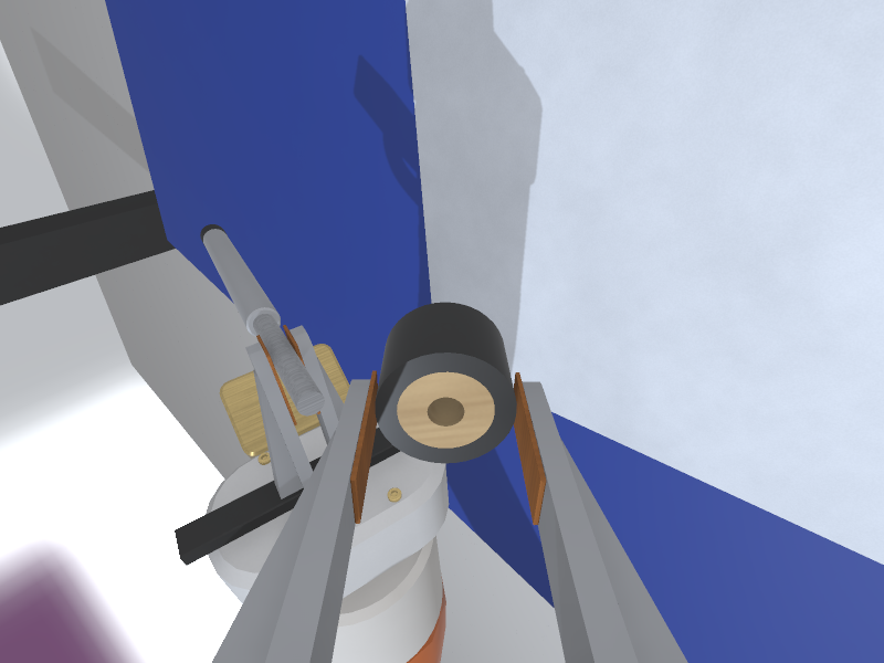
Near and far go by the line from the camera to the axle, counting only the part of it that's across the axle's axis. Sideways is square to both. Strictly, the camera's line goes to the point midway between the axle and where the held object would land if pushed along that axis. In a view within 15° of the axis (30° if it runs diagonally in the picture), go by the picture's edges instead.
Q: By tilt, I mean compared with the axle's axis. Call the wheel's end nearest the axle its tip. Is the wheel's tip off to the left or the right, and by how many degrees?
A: The right, 27°
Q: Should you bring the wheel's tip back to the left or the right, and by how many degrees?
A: The left, 27°
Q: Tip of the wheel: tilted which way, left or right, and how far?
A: 27° to the right
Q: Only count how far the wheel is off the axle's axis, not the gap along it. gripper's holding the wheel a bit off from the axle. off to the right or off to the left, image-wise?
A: to the right
